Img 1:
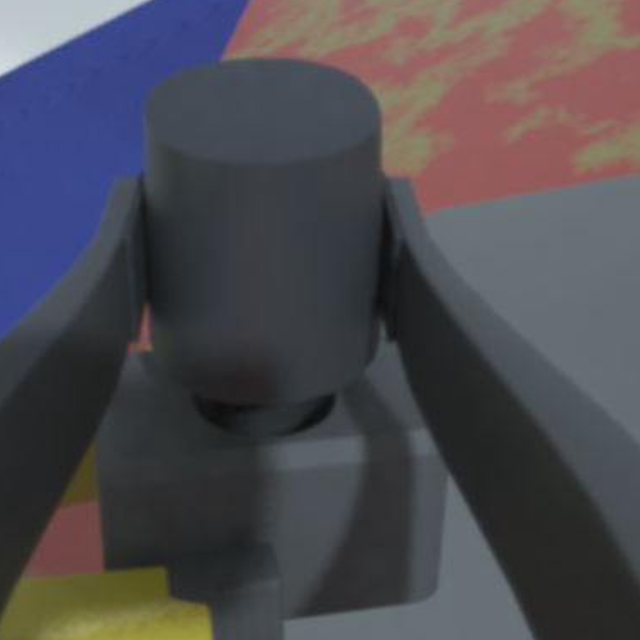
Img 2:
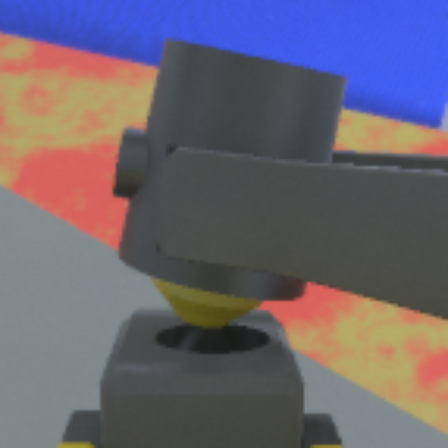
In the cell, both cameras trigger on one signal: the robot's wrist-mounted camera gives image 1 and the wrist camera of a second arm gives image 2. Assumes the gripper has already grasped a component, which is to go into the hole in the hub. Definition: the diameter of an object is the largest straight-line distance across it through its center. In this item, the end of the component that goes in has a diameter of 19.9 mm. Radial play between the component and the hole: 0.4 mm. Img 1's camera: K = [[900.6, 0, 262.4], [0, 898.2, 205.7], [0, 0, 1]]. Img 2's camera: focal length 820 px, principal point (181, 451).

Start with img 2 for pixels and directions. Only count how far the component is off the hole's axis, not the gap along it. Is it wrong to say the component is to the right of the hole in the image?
Yes
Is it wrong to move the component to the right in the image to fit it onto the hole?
No
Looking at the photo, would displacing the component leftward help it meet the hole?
No
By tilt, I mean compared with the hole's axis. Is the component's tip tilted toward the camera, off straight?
No.
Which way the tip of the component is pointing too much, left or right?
It points too much to the left.
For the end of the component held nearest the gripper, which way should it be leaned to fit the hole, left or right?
left
